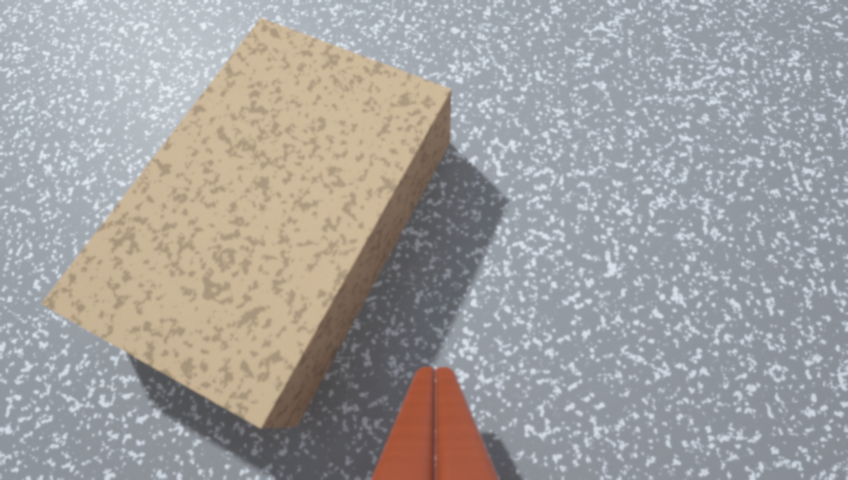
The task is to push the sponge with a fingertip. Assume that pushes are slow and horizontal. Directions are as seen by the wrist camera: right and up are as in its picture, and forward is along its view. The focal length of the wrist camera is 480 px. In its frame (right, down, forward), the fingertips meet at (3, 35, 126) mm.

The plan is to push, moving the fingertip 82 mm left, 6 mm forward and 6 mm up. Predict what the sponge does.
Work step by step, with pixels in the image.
The push goes from (435, 373) to (136, 346).
In the image, it goes mostly left.
The center of mass is at (277, 210). Projected to the push's height, it's at (274, 206).
The push's line passes below the center of mass.
Pushing left, below the center of mass, turns it clockwise.
Answer: It slides, and turns clockwise by about 35° (seen from above).

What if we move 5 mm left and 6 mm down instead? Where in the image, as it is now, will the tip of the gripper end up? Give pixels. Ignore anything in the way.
(417, 395)
